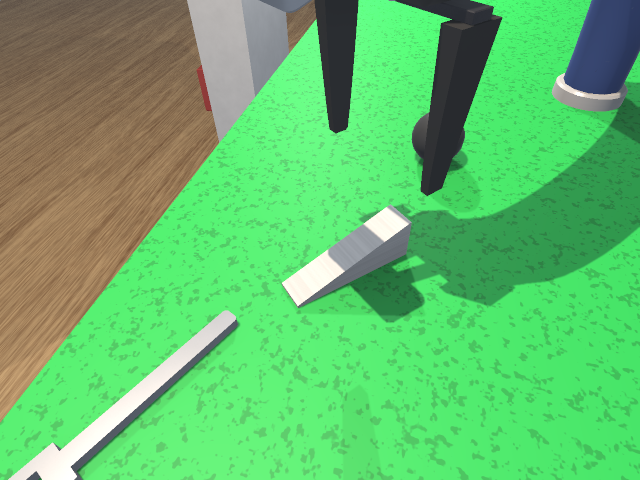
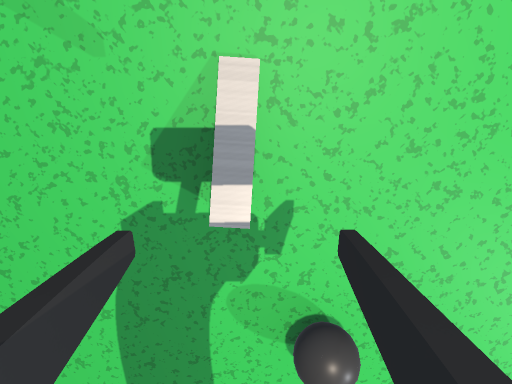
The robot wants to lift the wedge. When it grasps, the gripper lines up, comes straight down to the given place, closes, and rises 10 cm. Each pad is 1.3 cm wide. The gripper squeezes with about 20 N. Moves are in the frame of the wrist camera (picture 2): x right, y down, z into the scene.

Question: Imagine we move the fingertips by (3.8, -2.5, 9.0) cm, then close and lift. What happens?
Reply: A finger hits the wedge on the way in.
